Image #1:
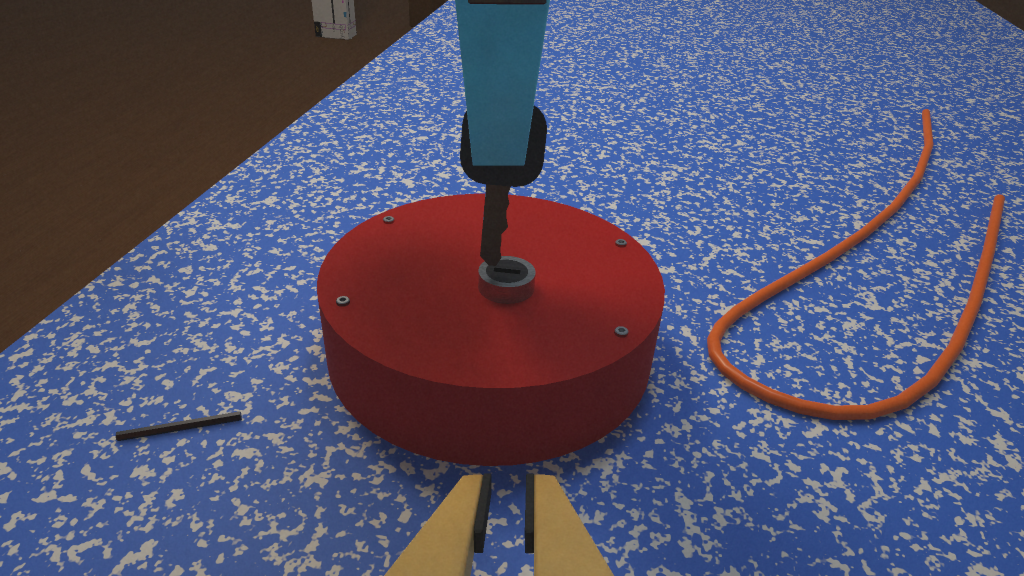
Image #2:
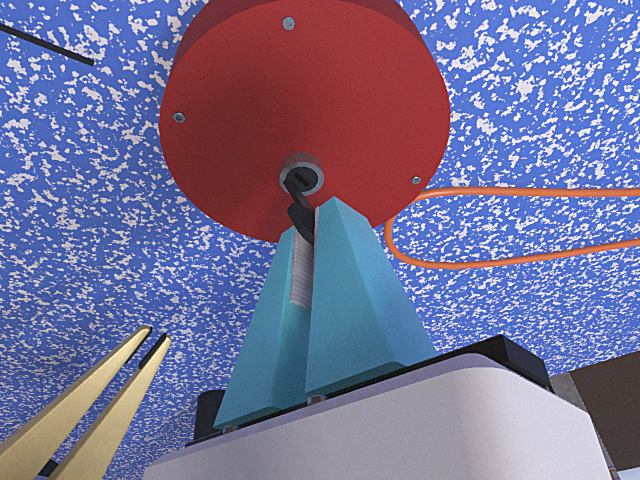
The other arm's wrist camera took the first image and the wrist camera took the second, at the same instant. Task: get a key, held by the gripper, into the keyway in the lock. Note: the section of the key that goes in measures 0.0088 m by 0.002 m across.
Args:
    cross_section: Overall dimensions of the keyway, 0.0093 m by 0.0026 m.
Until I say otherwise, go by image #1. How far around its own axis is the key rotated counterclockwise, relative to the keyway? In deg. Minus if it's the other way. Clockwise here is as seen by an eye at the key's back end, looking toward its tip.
10
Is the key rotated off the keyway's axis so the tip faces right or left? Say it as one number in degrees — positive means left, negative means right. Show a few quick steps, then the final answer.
Tip at (492, 264)
30 mm back along its center line: (500, 177)
If it were straight, that would be at (494, 185)
The difference has a component of 5.0 px right
At about 3.08 px/mm, that's 5.0 / 3.08 = 1.6 mm
Its back end leans asin(1.6 / 30) = 3° that way, so its tip points left
Final answer: 3
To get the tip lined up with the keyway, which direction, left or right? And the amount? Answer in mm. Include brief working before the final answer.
Tip at (492, 264), keyway at (507, 271)
Gap along the axis ≈ 3.7 mm
Pushed straight in, it lands at (491, 274)
Its miss has a component of 15.1 px left
Scale that way ≈ 2.88 px/mm
Offset = 15.1 / 2.88 = 5.2 mm
Final answer: right, 5.2 mm
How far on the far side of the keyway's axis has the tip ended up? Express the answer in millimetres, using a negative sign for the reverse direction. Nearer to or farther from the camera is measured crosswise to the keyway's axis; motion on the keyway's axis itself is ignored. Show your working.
Image #1: tip at (492, 264), keyway at (507, 271)
Image #2: tip at (289, 182), keyway at (301, 179)
Let g be the gap along the axis, d the offset away from image #1's camera, and s the offset to the right in image #1
s ≈ -5.2 mm
In image #1 it looks 1.8 mm out along the axis: 0.84 g + 0.55 d + 0.01 s = 1.8
In image #2 it looks 0.6 mm out along the axis: 0.65 g - 0.52 d + 0.56 s = 0.6
Solving: g = 3.6 mm, d = -2.2 mm
Final answer: -2.2
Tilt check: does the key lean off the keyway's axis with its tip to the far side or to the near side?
near side
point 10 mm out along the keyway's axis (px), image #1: (508, 246)
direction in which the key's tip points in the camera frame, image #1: [-0.10, 0.96, 0.26]
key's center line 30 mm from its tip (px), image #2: (312, 217)
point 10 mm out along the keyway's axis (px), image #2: (302, 194)
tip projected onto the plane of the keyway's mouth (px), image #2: (289, 176)
